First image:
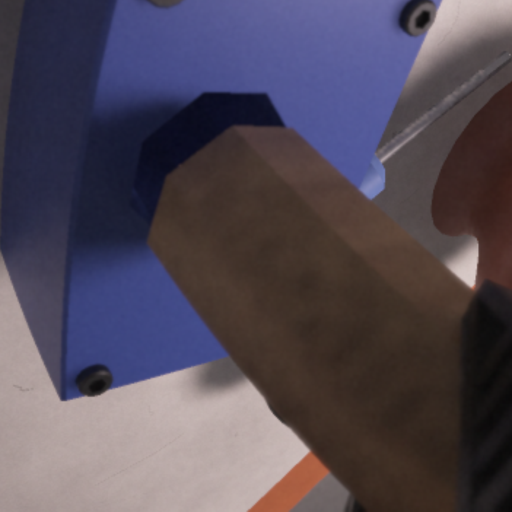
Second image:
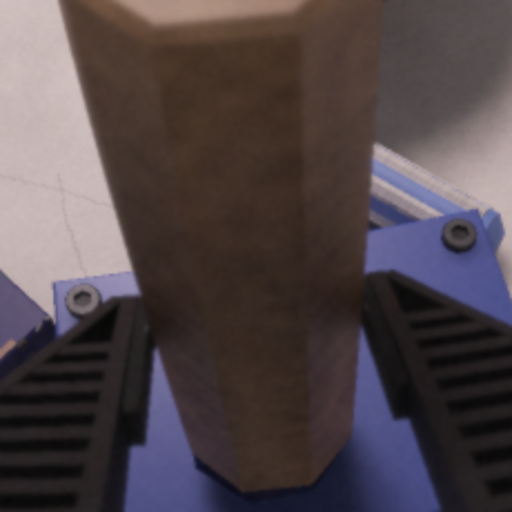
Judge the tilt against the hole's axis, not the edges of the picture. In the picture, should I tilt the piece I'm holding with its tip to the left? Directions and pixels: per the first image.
No
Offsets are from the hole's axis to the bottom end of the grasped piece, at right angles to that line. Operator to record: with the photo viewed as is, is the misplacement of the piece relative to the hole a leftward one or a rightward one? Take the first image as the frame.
Leftward
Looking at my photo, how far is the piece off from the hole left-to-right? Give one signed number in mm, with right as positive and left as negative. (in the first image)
-1 mm
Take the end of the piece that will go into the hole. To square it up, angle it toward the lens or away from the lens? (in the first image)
Away from the lens
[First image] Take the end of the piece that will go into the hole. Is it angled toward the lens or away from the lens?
Toward the lens
